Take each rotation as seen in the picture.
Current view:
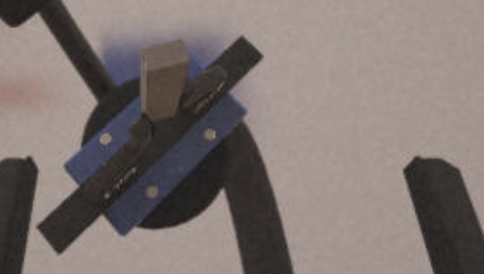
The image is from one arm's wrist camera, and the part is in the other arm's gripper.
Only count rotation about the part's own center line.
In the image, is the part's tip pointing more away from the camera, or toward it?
Toward

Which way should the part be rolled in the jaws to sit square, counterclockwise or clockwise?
Counterclockwise
